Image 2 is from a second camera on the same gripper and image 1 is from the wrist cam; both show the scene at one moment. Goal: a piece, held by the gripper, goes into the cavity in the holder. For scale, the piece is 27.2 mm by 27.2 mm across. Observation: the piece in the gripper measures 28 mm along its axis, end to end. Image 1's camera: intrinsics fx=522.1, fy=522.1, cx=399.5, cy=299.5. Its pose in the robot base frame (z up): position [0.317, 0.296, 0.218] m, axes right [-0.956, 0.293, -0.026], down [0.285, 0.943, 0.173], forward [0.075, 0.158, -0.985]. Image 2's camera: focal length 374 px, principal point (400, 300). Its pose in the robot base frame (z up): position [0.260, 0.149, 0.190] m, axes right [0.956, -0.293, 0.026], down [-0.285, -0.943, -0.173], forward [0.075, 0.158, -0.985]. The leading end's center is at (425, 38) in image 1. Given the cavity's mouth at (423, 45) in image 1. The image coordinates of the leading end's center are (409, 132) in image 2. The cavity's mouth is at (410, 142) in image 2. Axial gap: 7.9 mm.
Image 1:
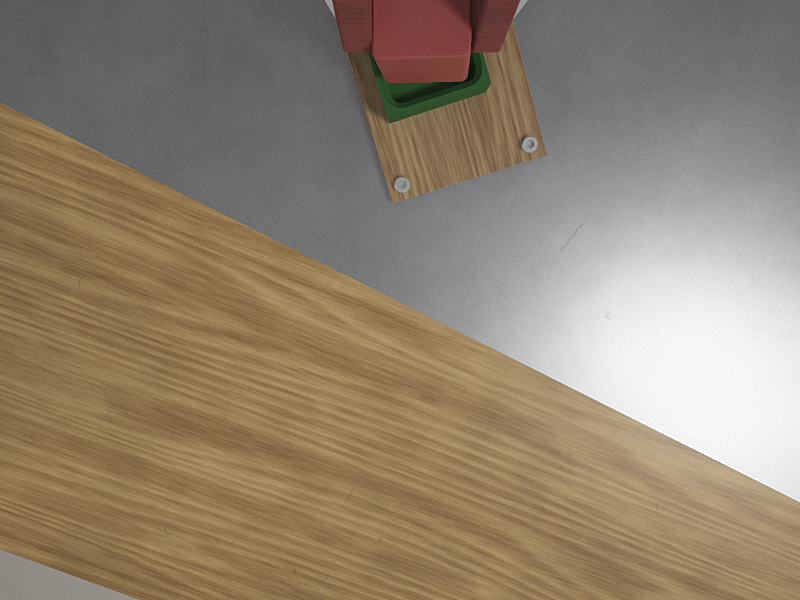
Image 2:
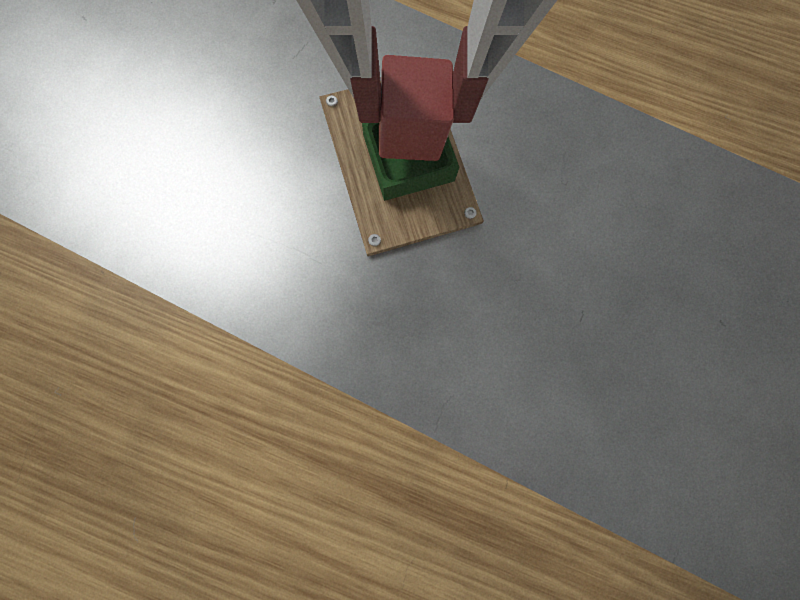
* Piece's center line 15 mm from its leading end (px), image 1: (423, 21)
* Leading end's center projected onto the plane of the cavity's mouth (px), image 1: (425, 45)
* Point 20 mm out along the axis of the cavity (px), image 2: (412, 114)
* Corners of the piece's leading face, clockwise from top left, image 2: (380, 104), (437, 107), (438, 160), (380, 157)
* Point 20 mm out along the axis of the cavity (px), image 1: (424, 24)
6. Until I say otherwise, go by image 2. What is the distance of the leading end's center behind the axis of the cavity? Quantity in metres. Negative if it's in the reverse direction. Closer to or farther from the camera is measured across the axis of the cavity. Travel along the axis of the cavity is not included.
0.000
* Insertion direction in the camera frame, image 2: [-0.03, 0.17, 0.98]
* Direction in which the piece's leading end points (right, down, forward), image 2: [-0.09, 0.16, 0.98]
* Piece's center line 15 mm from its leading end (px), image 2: (413, 109)
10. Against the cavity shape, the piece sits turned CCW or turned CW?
CW
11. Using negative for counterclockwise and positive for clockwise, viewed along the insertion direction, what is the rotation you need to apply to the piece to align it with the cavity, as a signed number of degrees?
-17°
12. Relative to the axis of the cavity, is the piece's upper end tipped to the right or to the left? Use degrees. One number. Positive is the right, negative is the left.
+4
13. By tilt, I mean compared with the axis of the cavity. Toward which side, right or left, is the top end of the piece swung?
right
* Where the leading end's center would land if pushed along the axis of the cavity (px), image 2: (408, 142)
